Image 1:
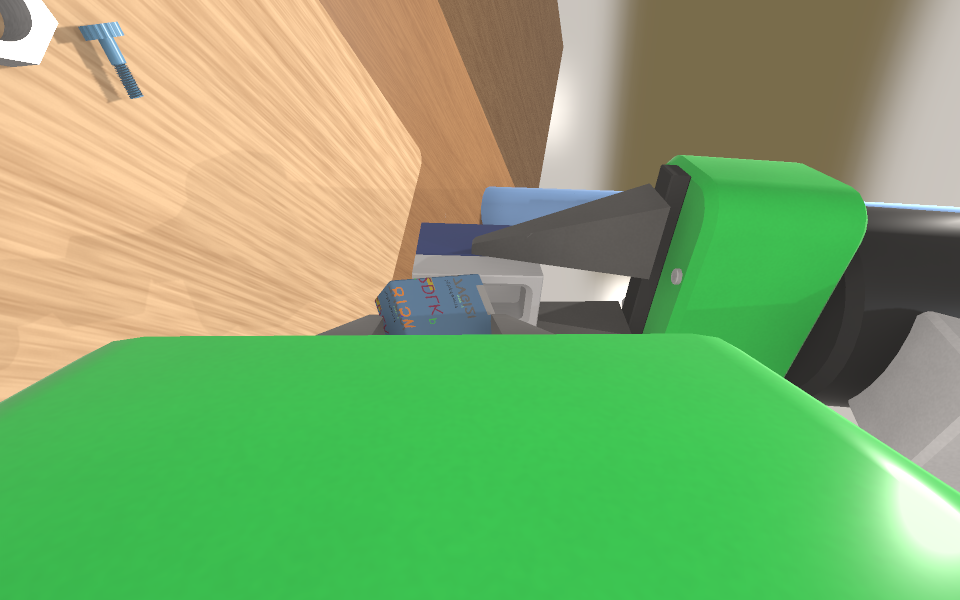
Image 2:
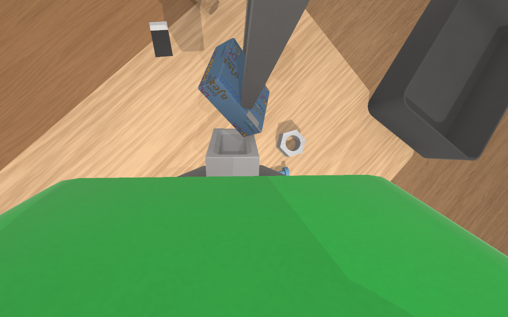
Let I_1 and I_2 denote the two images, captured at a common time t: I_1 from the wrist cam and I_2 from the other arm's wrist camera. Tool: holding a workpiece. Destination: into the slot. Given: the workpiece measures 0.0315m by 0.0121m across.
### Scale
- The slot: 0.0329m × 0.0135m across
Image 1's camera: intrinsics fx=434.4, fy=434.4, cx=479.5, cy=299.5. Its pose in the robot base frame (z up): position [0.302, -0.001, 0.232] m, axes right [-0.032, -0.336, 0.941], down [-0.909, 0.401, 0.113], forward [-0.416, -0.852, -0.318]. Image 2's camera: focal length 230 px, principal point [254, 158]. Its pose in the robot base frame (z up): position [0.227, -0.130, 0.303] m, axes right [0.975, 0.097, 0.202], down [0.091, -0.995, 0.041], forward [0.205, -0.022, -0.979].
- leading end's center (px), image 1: [428, 285]
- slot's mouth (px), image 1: [476, 305]
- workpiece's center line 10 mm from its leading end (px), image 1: [439, 316]
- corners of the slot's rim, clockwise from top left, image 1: [427, 287], [527, 289], [523, 322], [428, 321]
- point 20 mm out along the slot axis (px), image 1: [479, 342]
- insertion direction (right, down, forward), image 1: [-0.04, -0.54, 0.84]
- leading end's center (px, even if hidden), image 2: [257, 113]
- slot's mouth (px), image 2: [233, 140]
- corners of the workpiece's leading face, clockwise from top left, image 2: [253, 97], [269, 91], [261, 132], [243, 136]
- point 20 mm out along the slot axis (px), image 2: [232, 100]
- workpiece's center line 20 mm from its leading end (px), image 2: [236, 87]
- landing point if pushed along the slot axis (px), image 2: [256, 131]
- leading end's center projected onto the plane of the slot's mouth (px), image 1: [430, 269]

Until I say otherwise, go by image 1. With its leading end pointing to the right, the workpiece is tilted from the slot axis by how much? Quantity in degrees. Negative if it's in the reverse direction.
-21

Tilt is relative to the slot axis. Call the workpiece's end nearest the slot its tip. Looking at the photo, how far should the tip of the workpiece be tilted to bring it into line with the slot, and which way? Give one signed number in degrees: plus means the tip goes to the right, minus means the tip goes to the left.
21°

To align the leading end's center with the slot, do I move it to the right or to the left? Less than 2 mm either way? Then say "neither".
right

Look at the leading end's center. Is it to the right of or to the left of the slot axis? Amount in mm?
left, 15 mm

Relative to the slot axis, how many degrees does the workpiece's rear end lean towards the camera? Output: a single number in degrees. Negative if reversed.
-38

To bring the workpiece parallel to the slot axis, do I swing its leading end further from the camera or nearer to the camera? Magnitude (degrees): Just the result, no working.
further, 38°

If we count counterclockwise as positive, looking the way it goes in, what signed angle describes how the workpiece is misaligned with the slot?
-23°

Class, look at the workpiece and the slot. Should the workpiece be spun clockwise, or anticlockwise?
anticlockwise

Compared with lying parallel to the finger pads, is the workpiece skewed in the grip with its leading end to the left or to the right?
left

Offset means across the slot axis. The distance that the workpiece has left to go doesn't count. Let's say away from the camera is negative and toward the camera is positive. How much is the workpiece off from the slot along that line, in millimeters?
+14 mm

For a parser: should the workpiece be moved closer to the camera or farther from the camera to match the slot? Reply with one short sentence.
It should be moved farther from the camera.

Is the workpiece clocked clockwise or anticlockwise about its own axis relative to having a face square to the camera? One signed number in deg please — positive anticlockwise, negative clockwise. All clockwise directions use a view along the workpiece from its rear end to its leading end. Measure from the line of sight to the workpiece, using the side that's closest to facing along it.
-36

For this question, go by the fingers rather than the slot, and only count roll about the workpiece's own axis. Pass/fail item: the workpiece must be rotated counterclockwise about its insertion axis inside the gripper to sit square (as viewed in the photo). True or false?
True
